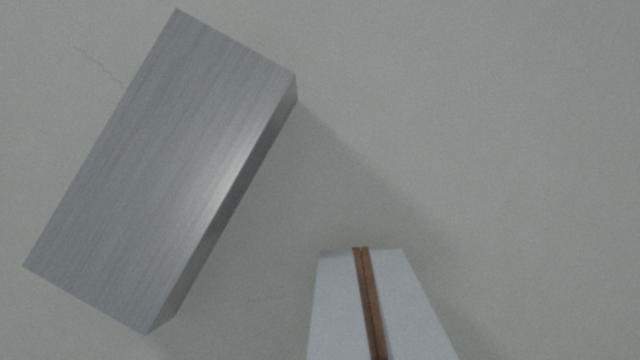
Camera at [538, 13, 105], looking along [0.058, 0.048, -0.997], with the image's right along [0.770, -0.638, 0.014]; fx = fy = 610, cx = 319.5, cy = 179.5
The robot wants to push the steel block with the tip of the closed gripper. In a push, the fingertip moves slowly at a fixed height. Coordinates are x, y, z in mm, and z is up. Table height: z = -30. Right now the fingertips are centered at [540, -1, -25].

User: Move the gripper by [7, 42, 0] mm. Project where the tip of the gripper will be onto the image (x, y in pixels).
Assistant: [260, 98]

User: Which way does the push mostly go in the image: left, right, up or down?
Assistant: up

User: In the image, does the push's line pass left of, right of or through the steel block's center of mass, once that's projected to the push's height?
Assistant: Right of it

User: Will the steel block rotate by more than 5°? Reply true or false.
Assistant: true

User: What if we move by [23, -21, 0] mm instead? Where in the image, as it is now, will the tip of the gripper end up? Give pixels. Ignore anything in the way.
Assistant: [506, 278]

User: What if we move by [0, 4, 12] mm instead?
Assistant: [350, 259]
